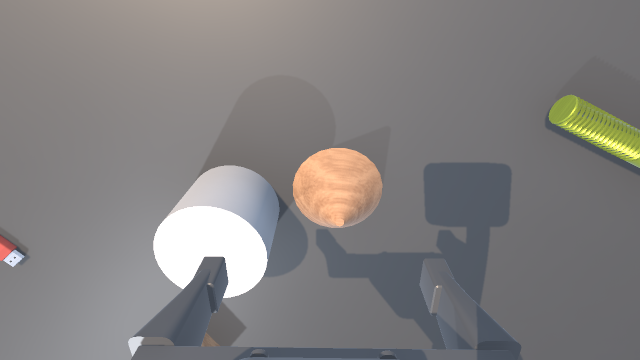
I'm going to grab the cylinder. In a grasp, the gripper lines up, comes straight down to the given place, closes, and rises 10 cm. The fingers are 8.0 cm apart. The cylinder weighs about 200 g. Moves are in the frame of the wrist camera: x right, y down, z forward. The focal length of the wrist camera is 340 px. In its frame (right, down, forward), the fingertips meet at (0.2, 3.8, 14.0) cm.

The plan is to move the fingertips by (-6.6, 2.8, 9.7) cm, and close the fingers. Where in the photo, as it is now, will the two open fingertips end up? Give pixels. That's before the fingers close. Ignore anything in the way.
(169, 274) and (284, 275)

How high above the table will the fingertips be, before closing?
4.1 cm

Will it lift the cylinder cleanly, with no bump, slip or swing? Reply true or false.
false

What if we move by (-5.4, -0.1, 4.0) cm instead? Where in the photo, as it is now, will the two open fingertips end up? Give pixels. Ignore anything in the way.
(147, 248) and (297, 249)

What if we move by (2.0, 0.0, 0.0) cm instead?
(274, 270) and (469, 272)
